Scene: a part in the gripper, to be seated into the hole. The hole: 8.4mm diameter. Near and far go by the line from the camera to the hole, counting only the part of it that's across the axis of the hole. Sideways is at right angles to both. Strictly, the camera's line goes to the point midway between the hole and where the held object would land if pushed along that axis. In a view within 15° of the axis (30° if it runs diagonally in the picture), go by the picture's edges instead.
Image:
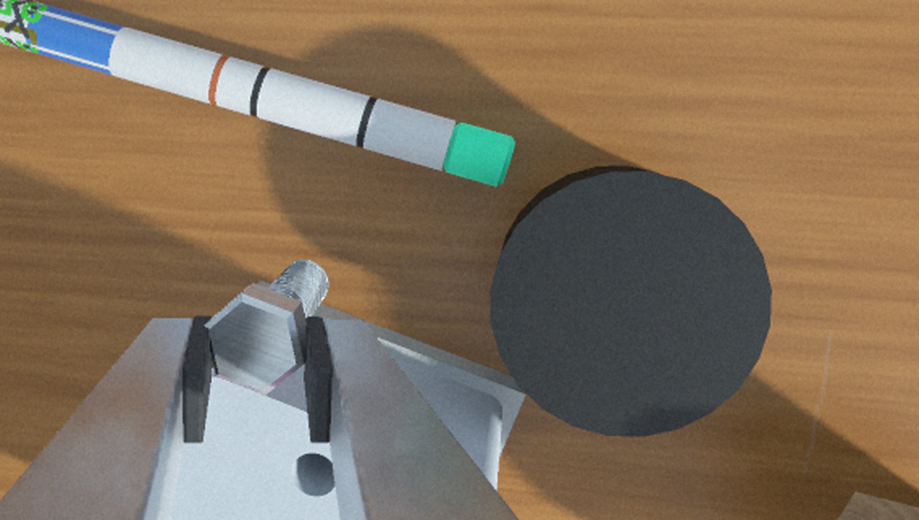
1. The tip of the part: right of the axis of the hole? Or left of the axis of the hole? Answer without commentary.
Left

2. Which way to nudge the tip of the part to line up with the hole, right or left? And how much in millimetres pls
18.0 mm right

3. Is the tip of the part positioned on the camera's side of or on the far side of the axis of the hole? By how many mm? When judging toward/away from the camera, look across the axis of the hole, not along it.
31.9 mm to the camera's side

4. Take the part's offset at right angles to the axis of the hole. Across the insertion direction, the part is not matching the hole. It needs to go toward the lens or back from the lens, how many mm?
Back from the lens, 31.9 mm.

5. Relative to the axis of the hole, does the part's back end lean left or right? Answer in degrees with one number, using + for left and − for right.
0

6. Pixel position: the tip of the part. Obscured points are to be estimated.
(305, 282)

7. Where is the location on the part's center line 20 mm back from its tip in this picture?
(275, 319)

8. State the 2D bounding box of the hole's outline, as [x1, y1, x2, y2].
[291, 452, 337, 496]

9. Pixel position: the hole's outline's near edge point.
(325, 456)

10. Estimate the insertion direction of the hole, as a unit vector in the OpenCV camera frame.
[0.19, -0.23, 0.95]

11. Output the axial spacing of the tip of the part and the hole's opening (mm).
5.1

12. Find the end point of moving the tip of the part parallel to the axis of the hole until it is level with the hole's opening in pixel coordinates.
(312, 274)

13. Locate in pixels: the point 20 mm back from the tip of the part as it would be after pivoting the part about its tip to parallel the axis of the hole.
(275, 319)
